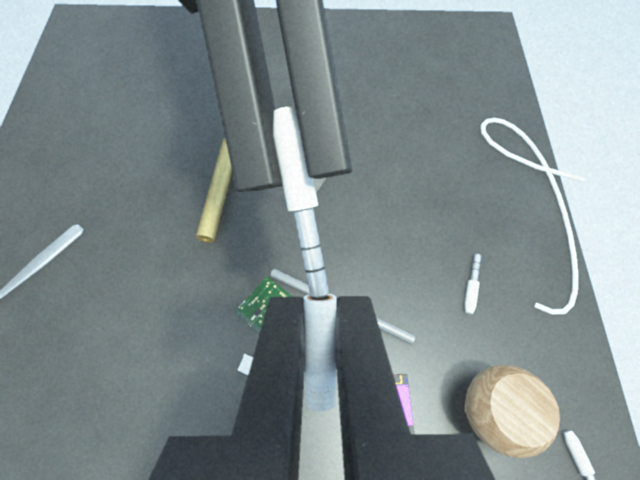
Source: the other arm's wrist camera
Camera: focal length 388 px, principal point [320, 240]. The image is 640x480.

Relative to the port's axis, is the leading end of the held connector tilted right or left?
right
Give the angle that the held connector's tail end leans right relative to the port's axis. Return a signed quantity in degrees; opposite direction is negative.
-10
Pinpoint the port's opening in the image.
[320, 297]
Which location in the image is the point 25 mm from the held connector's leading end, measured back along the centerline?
[305, 222]
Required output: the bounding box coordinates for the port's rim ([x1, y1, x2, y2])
[310, 294, 329, 300]
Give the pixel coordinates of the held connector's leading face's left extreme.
[313, 297]
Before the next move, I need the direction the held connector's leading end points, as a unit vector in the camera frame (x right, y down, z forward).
[0.18, 0.97, 0.15]
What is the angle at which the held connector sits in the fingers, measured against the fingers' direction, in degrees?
2
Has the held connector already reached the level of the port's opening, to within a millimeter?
yes
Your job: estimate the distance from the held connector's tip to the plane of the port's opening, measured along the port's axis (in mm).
0
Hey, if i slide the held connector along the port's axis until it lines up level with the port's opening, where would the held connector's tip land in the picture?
[320, 297]
